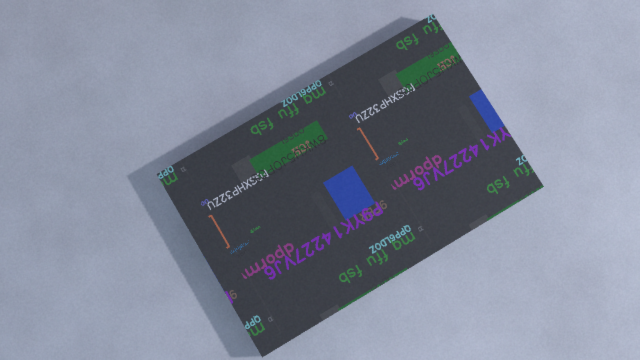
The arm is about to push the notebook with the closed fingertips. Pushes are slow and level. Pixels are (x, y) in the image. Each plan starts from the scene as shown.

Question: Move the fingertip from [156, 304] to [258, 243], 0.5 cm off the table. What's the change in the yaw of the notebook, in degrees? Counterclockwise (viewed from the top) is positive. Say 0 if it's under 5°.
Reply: 0

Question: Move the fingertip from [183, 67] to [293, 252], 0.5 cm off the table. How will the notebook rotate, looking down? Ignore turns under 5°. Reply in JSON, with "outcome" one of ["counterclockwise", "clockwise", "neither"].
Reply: {"outcome": "counterclockwise"}

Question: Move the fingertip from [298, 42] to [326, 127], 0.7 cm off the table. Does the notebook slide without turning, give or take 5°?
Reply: Yes

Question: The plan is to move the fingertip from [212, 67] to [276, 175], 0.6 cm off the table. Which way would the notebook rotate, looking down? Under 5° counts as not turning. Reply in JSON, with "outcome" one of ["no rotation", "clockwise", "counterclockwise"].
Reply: {"outcome": "counterclockwise"}

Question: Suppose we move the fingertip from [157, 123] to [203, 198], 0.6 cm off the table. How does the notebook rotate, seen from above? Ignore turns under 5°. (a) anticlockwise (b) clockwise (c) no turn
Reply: a

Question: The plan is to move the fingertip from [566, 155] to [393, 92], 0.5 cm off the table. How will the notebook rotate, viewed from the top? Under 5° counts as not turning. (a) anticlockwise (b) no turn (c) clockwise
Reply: a

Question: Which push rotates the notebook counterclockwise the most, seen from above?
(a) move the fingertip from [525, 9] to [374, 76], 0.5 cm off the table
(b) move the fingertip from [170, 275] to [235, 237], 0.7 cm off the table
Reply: (a)
